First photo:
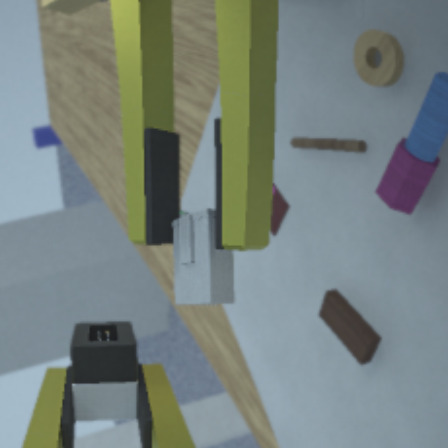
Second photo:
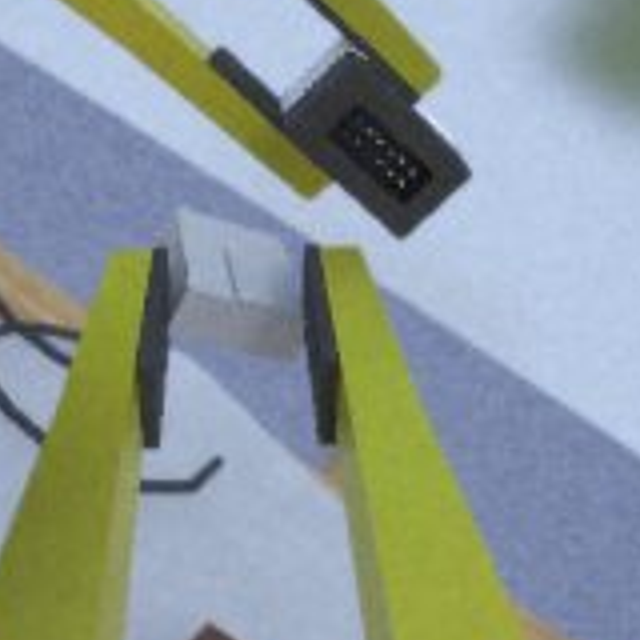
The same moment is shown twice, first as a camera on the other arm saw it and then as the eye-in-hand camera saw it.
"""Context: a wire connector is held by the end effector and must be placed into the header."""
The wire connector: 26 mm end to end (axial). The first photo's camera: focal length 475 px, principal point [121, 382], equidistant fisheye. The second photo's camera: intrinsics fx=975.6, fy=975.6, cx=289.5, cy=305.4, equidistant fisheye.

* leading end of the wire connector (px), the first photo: [203, 304]
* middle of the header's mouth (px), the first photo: [103, 332]
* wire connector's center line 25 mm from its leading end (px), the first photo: [200, 220]
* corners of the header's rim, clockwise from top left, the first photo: [89, 325], [116, 324], [118, 340], [88, 341]
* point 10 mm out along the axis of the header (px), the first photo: [102, 301]
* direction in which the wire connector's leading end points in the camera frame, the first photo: [0.03, 0.99, 0.16]
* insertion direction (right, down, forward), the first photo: [0.02, 0.94, 0.34]
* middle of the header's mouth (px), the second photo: [381, 155]
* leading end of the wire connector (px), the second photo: [220, 240]
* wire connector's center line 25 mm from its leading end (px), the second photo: [241, 323]
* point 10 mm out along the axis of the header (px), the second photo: [389, 174]
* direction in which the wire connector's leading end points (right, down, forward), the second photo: [-0.19, -0.58, 0.79]
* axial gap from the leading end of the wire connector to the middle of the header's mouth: 11.0 mm
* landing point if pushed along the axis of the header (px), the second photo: [220, 216]
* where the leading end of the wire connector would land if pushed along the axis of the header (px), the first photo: [202, 340]
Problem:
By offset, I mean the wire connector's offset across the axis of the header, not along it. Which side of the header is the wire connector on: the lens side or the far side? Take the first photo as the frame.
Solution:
the lens side
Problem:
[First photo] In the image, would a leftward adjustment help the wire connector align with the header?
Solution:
Yes
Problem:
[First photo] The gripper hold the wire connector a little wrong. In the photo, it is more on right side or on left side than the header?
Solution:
Right side
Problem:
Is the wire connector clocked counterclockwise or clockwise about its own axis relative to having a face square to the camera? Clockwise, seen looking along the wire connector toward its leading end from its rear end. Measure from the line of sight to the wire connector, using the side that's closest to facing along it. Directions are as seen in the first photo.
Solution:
counterclockwise
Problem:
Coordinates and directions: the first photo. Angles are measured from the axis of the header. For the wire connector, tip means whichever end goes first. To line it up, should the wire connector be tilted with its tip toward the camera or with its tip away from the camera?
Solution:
Tilt it 11° with its tip away from the camera.
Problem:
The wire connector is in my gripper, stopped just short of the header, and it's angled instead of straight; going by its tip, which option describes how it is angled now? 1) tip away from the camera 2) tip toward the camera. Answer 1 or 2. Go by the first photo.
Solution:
2
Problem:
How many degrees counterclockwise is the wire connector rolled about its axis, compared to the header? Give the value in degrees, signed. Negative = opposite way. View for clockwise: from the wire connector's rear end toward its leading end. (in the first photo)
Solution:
19
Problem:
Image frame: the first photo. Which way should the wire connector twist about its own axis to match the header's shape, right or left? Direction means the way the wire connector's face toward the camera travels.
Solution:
left
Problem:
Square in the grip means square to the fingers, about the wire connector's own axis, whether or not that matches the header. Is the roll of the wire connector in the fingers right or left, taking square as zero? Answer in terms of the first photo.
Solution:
left
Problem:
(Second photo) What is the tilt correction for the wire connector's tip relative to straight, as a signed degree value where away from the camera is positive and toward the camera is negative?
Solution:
+9°
